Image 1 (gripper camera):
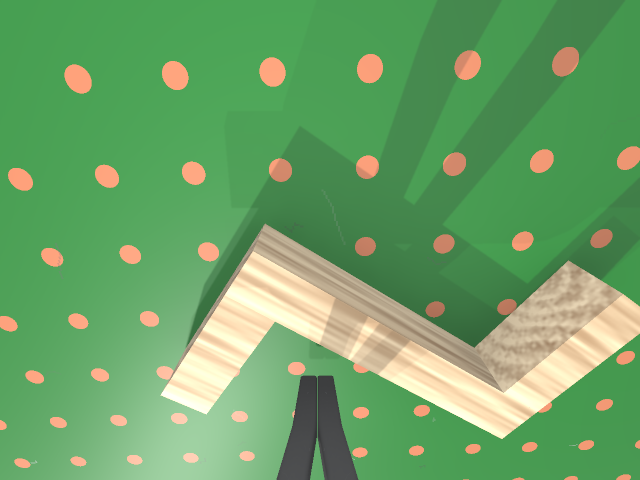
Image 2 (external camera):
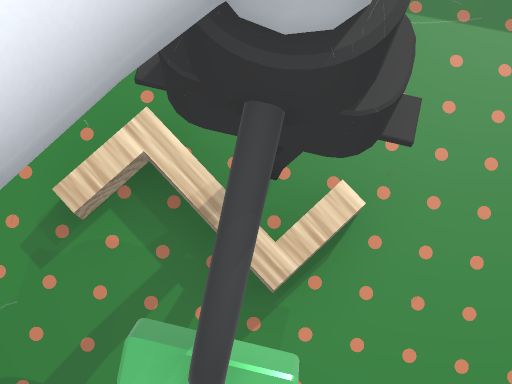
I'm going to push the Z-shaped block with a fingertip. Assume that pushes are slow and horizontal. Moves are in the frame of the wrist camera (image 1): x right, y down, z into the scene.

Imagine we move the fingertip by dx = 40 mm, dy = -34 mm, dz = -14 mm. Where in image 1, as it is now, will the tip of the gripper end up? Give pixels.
(429, 307)

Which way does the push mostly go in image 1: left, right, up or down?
right

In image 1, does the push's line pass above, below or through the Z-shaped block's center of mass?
Through it

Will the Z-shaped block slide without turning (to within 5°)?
Yes

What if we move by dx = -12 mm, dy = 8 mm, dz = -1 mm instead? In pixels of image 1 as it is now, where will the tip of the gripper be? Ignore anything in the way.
(287, 404)
